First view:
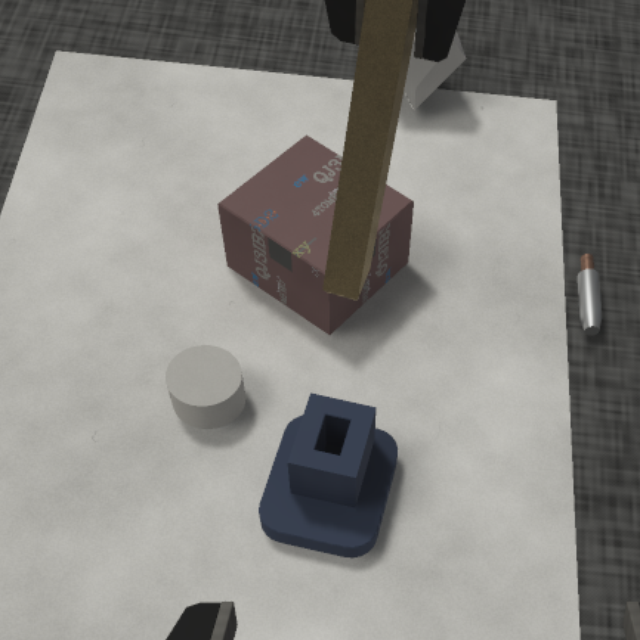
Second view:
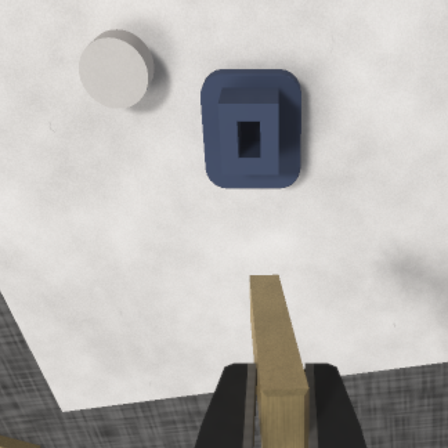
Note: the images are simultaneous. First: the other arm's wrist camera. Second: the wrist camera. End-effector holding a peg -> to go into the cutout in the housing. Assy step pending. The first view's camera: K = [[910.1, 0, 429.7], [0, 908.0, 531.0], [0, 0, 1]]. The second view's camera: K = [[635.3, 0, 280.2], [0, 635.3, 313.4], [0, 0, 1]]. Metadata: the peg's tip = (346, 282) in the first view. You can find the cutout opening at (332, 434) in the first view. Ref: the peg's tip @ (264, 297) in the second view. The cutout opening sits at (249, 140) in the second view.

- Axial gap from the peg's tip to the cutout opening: 91.5 mm
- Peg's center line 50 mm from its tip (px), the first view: (382, 71)
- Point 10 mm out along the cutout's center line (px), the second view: (248, 149)
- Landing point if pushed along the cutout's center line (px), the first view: (344, 473)
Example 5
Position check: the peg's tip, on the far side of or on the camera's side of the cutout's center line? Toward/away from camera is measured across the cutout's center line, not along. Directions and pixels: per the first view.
Camera's side
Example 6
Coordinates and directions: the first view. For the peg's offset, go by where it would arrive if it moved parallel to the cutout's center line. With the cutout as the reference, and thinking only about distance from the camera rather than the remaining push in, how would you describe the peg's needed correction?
Further from the camera
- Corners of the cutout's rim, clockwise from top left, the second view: (237, 122), (260, 122), (260, 157), (238, 157)
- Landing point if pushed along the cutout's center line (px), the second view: (269, 173)
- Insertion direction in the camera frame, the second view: [0.00, -0.58, 0.82]
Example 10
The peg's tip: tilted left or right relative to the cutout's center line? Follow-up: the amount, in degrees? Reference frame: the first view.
Left, 8°
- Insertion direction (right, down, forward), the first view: [-0.09, 0.45, 0.89]
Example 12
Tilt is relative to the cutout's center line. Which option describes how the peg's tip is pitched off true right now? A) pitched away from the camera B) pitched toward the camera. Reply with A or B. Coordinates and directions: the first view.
B
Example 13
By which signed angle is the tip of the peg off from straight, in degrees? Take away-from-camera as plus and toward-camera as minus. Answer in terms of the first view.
-15°
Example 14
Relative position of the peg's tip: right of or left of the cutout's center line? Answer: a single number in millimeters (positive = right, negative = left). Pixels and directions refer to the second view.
8.9
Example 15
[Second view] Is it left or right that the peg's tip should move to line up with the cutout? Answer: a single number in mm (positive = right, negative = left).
-8.9
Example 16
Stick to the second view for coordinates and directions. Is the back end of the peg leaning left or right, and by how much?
Right, 3°
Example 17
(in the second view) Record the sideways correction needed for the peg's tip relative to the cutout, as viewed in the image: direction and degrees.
Right, 3°
